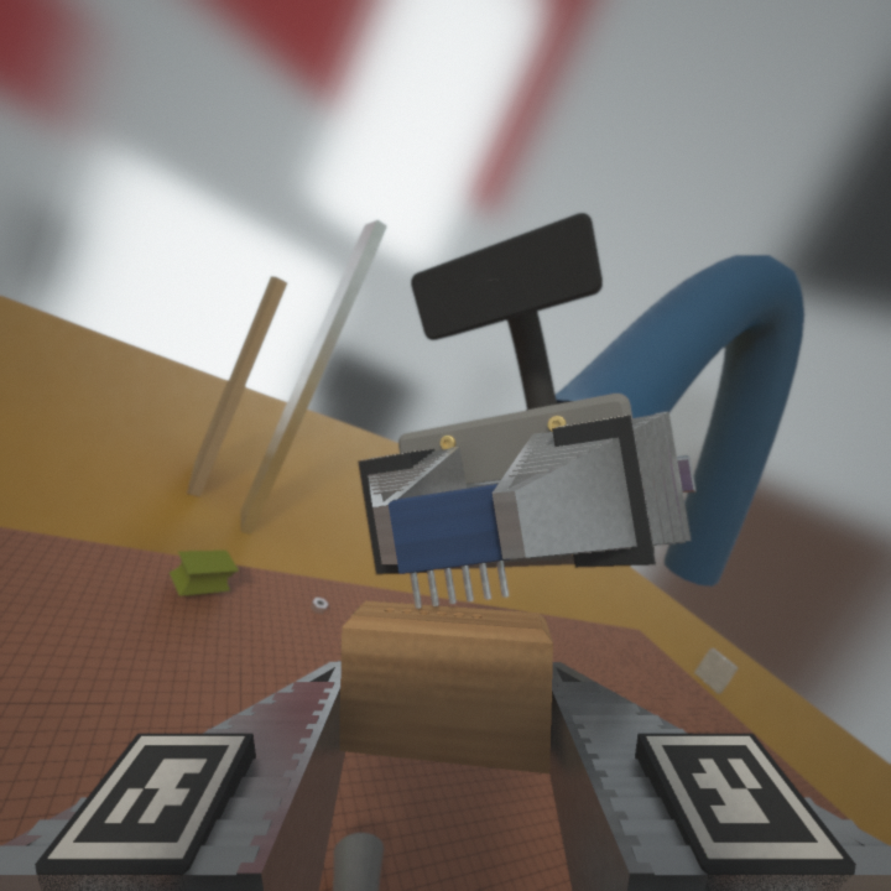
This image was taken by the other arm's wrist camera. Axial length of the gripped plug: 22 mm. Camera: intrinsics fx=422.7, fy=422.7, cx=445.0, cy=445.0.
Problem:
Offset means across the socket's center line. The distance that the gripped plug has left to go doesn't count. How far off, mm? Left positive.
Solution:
-5.7 mm
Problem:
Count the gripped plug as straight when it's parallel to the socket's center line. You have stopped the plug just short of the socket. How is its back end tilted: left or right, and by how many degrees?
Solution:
Left, 11°
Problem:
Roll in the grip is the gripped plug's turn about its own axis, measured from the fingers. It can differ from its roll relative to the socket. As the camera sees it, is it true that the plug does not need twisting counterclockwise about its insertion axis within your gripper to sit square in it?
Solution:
Yes
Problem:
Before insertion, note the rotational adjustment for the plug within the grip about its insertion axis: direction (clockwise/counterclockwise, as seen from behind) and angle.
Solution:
Clockwise, 19°
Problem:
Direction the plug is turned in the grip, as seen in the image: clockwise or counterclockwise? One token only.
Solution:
counterclockwise
